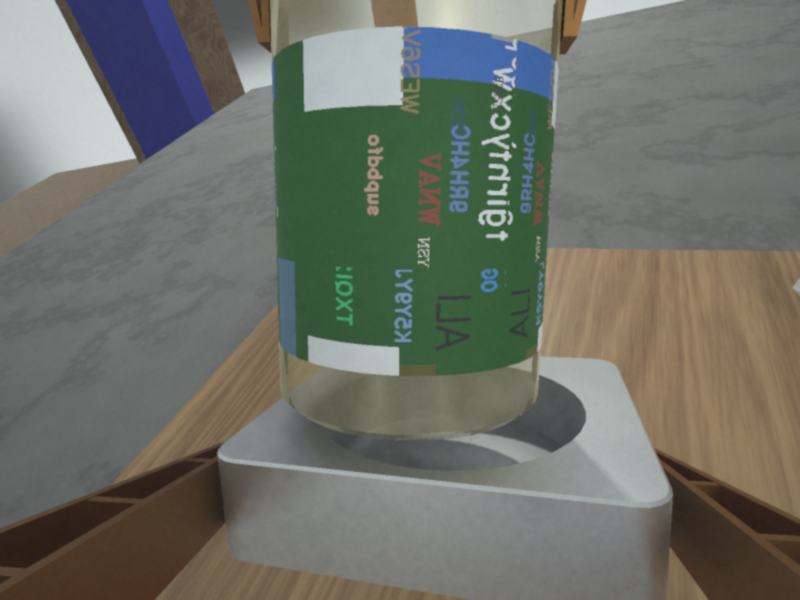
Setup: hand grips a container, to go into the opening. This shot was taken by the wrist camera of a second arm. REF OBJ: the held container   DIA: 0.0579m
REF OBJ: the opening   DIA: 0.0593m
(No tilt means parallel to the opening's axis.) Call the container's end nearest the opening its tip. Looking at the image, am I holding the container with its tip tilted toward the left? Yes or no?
Yes

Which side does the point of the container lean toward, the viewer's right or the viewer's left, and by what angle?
The viewer's left, 3°

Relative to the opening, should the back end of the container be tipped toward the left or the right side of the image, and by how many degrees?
Toward the left side, 3 degrees

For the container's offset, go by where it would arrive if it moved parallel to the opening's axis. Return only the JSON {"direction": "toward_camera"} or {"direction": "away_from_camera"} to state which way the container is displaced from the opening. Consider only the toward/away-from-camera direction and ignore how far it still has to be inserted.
{"direction": "away_from_camera"}

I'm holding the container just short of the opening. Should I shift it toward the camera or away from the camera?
I should shift it toward the camera.

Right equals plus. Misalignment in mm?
-9.4 mm

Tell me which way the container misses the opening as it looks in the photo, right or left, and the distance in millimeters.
Left, 9.4 millimeters
